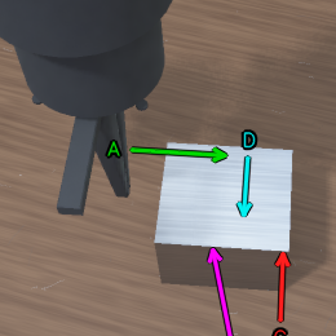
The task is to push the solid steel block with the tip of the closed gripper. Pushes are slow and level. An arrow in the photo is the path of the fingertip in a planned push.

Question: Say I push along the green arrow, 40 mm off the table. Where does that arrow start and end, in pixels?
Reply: From (132, 149) to (224, 155)

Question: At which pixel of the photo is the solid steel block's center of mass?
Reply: (225, 217)

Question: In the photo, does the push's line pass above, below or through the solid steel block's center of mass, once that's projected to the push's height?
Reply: Above it

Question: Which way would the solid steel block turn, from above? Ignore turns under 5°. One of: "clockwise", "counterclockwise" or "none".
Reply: clockwise
